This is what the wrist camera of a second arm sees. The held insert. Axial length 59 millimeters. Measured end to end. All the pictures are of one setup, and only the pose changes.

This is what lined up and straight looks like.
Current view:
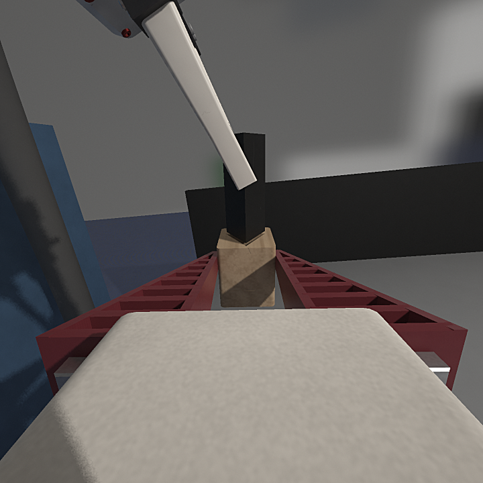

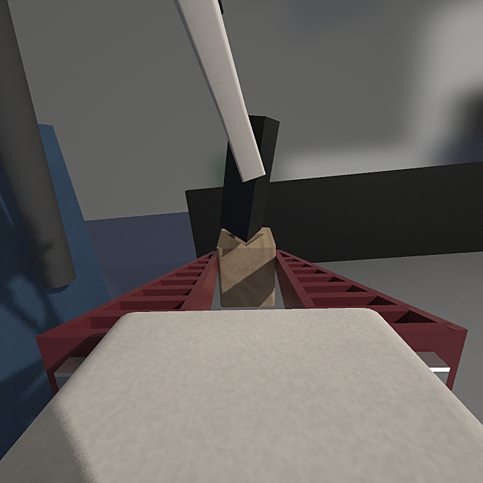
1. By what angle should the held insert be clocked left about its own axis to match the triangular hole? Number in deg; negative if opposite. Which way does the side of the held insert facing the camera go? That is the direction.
9
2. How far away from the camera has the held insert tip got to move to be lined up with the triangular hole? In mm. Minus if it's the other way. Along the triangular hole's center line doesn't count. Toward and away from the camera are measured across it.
15
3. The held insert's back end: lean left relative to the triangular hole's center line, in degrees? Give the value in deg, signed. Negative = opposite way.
-9
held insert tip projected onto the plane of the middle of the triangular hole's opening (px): [242, 245]

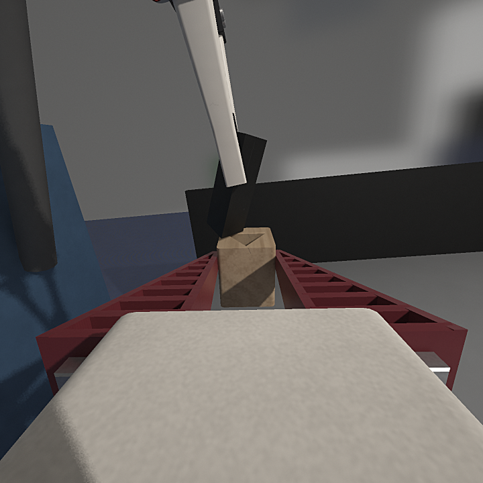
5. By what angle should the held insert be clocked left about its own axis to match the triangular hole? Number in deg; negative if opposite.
-1
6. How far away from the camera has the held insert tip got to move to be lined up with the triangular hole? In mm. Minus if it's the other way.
-4
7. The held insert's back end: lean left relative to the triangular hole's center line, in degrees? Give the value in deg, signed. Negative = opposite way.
-15
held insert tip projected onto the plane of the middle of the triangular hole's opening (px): [224, 235]

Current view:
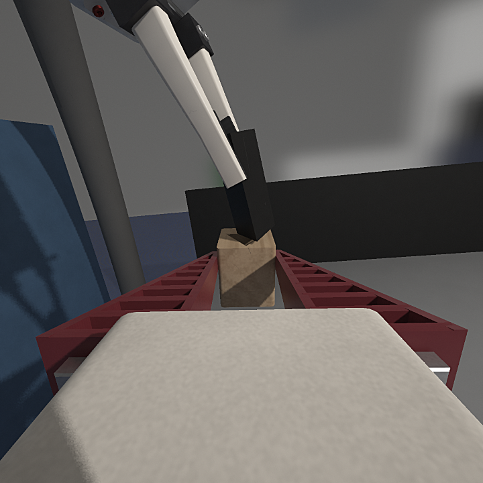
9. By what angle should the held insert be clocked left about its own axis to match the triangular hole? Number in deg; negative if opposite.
-1
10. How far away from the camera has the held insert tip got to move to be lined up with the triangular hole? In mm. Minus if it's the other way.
1
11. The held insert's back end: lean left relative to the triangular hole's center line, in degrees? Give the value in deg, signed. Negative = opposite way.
13
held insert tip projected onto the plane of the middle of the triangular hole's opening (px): [256, 237]

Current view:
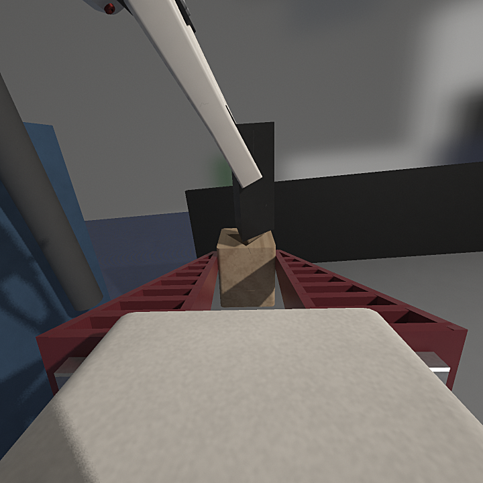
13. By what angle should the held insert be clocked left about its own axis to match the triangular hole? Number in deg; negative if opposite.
-20
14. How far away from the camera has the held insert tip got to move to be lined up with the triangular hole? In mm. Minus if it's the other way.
7
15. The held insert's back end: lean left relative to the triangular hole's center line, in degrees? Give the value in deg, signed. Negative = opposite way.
2
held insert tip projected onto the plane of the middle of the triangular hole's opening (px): [250, 240]

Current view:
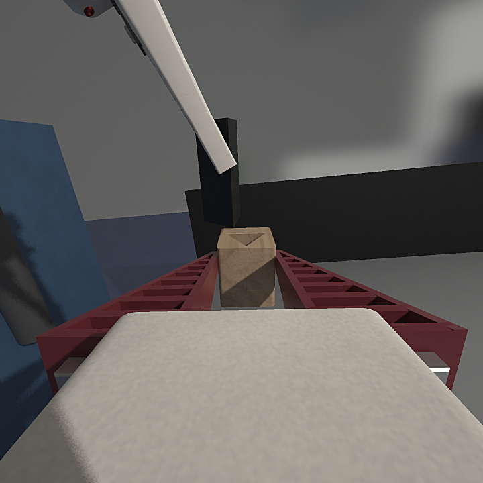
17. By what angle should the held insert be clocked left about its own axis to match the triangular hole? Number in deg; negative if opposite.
21
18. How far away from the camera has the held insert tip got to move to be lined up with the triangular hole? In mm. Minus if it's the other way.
-5
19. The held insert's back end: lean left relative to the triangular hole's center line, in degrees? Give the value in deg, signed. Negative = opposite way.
0
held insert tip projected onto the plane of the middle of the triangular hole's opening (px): [226, 234]
